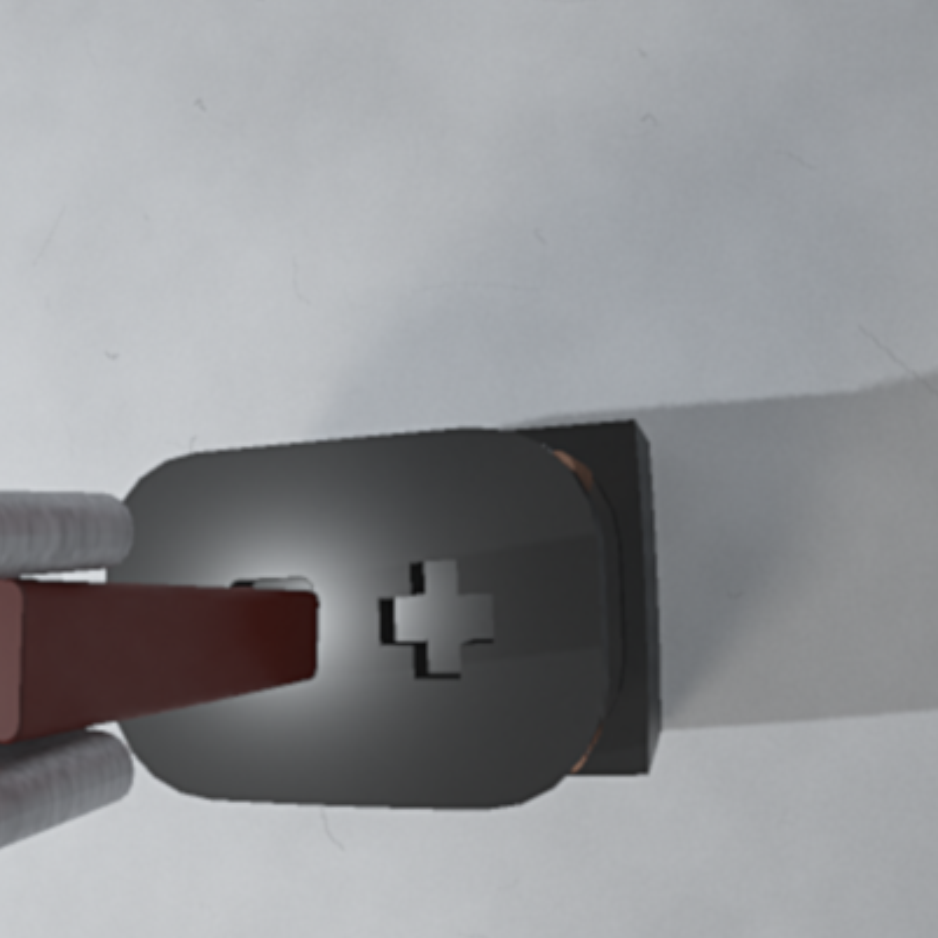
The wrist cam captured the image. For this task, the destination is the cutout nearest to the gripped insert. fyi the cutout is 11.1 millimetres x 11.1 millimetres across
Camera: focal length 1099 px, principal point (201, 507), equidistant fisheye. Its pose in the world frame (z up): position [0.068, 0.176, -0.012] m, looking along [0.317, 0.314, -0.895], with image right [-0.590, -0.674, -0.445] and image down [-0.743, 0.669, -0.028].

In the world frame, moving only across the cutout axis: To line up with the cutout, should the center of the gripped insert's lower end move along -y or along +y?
+y

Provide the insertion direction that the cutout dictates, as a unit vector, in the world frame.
[0.00, 0.00, -1.00]

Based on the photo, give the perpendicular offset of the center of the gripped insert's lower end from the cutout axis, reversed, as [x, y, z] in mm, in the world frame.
[1.9, 1.0, 0.0]

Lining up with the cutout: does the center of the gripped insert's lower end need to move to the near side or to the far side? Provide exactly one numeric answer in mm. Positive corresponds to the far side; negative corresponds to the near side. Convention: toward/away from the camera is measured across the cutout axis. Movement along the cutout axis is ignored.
+1.8

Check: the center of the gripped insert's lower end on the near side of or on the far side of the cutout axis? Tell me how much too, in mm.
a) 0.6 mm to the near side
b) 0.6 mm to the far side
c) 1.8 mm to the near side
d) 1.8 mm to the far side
c

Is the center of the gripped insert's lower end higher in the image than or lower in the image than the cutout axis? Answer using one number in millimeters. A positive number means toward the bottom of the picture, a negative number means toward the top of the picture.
+1.2

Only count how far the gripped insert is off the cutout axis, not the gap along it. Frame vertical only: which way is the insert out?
Toward the bottom

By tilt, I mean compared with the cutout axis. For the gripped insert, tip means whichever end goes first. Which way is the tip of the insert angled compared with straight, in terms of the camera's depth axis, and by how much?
Away from the camera, 4.0°

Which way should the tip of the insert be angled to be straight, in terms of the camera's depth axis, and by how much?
Toward the camera, 4.0°

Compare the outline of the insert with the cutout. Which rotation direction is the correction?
Counterclockwise

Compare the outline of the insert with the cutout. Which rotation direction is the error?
Clockwise
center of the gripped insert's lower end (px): (276, 634)
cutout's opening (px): (271, 624)
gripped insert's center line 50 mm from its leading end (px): (66, 649)
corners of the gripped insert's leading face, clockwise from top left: (235, 587), (321, 590), (317, 681), (232, 676)
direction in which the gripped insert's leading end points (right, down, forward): [0.39, 0.08, 0.92]
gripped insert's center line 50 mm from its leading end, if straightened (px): (34, 680)
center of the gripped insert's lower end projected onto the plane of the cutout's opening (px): (286, 632)
